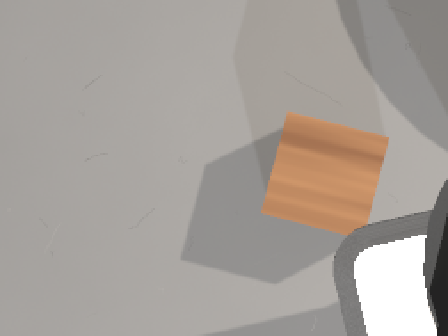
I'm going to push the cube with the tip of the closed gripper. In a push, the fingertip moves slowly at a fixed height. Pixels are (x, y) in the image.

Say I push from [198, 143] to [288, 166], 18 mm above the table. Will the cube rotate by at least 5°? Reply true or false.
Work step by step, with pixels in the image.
In the image, it goes mostly right.
The center of mass is at [327, 177].
The push's line passes through the center of mass.
Pushing right, through the center of mass, slides it with almost no turn.
Answer: false
